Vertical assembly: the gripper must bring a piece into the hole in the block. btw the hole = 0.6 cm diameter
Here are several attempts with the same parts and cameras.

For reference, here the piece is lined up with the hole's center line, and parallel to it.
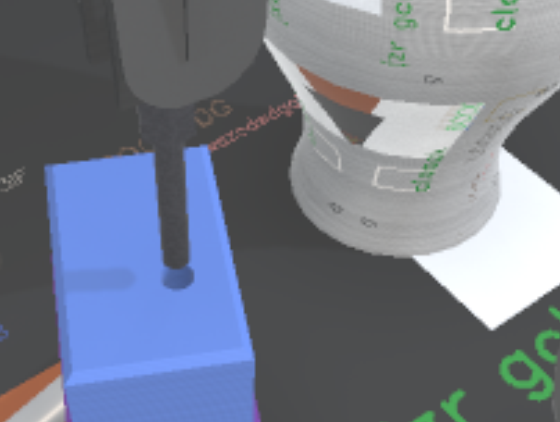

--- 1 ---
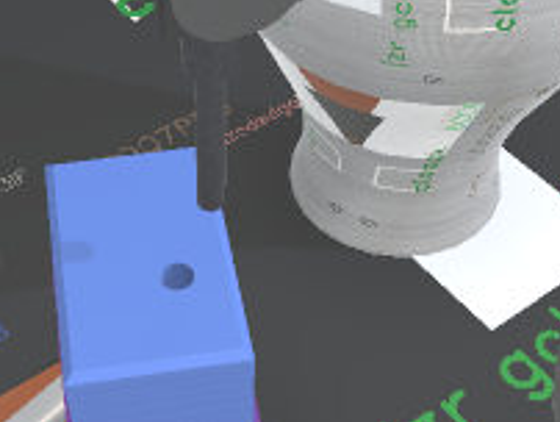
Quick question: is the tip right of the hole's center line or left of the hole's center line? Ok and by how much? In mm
6.4 mm right

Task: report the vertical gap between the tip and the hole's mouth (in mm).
11.8

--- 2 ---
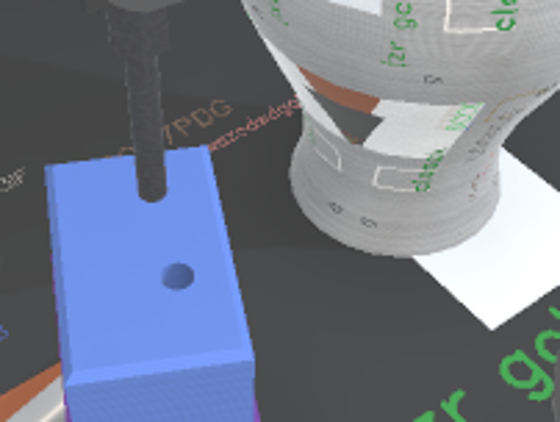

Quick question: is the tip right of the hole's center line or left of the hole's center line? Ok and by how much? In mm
3.0 mm left

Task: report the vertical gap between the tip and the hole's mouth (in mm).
19.5

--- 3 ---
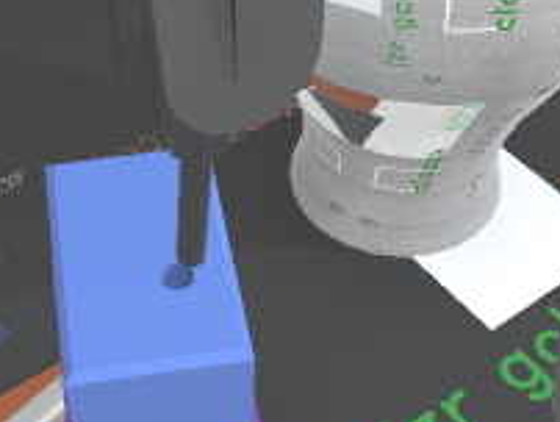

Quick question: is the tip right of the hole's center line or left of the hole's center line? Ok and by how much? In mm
2.4 mm right

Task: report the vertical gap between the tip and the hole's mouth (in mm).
13.1

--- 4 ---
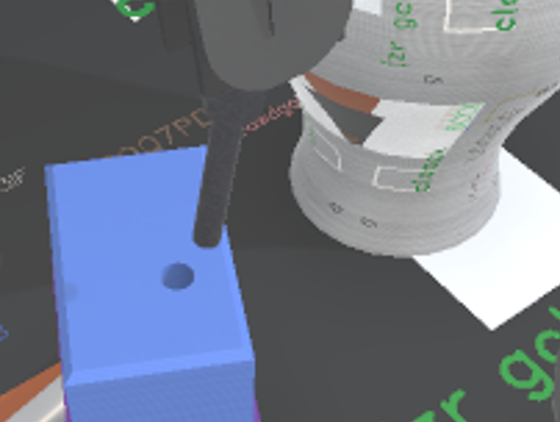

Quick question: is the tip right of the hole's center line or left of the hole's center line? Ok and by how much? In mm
5.3 mm right

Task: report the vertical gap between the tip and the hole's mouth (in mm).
12.8

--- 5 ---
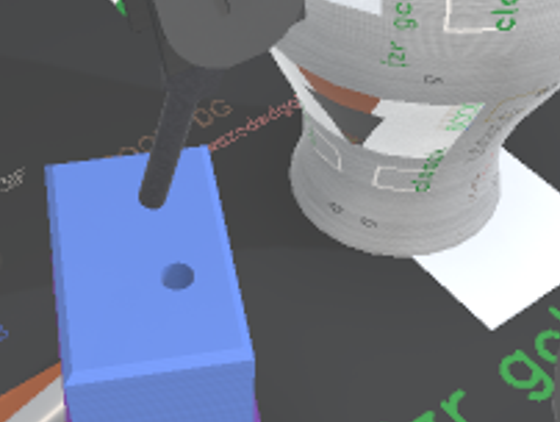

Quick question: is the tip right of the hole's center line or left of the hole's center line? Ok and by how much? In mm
3.3 mm left

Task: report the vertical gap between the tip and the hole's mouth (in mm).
12.4

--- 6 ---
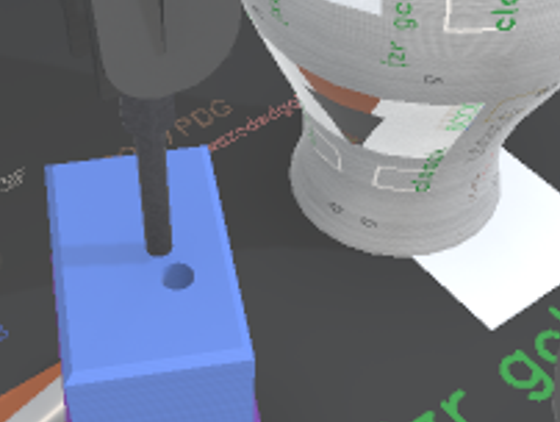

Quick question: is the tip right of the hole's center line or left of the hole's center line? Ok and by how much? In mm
2.8 mm left

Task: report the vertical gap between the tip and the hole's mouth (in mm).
1.6

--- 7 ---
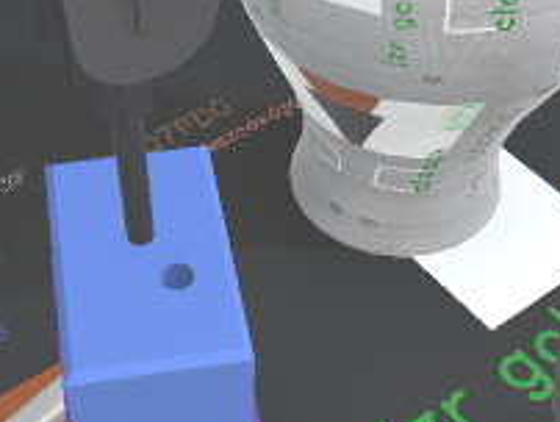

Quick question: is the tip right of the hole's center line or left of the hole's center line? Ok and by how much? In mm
5.7 mm left

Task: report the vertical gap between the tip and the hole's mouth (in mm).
9.2
